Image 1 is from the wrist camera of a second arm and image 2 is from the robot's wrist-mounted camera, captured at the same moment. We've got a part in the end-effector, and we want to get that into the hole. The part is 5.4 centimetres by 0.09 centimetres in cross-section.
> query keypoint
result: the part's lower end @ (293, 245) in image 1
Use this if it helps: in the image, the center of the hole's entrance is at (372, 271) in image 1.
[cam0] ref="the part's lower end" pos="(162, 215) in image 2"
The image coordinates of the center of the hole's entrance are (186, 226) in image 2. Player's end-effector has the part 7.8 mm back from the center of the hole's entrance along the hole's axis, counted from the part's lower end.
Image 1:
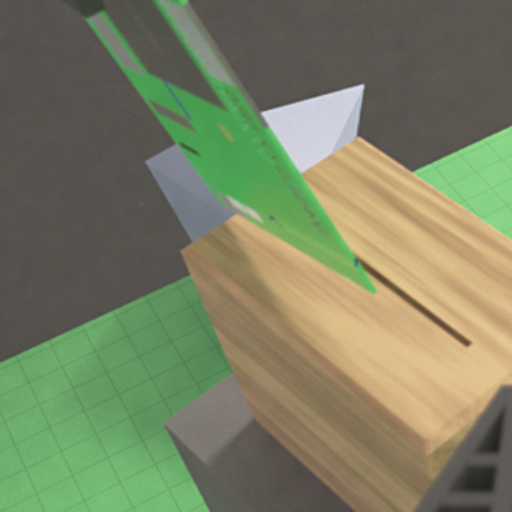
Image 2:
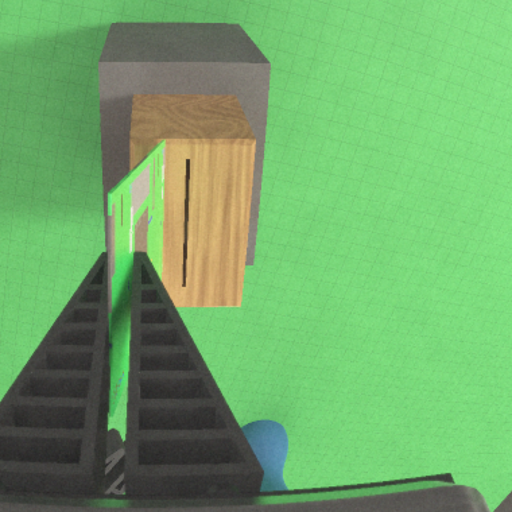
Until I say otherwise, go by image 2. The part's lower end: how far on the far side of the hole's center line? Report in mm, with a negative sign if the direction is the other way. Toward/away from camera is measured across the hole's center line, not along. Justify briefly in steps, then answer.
Image 2: tip at (162, 215), hole at (186, 226)
Image 1: tip at (293, 245), hole at (372, 271)
Let g be the gap along the axis, d the offset away from image 2's camera, and s the offset to the right in image 2
s ≈ -8.2 mm
In image 2 it looks -5.0 mm out along the axis: 0.49 g + 0.87 d + 0.03 s = -5.0
In image 1 it looks 8.2 mm out along the axis: 0.72 g - 0.58 d + 0.38 s = 8.2
Solving: g = 7.8 mm, d = -9.8 mm
Final answer: -9.8
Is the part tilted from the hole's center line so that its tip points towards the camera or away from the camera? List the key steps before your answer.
Tip at (162, 215)
50 mm back along its center line: (138, 261)
If it were straight, that would be at (165, 299)
The difference has a component of 36.2 px towards the camera
At about 2.97 px/mm, that's 36.2 / 2.97 = 12.2 mm
Its tail end leans asin(12.2 / 50) = 14° that way, so its tip points away from the camera
Final answer: away
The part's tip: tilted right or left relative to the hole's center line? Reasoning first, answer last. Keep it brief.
Tip at (162, 215)
50 mm back along its center line: (138, 261)
If it were straight, that would be at (165, 299)
The difference has a component of 24.1 px left
At about 3.61 px/mm, that's 24.1 / 3.61 = 6.7 mm
Its tail end leans asin(6.7 / 50) = 8° that way, so its tip points right
Final answer: right
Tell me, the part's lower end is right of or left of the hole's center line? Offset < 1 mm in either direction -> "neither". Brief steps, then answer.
Tip at (162, 215), hole at (186, 226)
Gap along the axis ≈ 7.8 mm
Pushed straight in, it lands at (161, 205)
Its miss has a component of 22.4 px left
Scale that way ≈ 2.72 px/mm
Offset = 22.4 / 2.72 = 8.2 mm
Final answer: left
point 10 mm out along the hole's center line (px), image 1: (361, 233)
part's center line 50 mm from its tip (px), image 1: (134, 17)
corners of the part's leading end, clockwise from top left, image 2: (162, 143), (165, 143), (161, 283), (159, 282)
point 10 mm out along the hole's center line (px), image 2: (187, 240)
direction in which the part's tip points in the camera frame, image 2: [0.16, -0.27, 0.95]
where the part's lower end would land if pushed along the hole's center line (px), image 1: (303, 275)
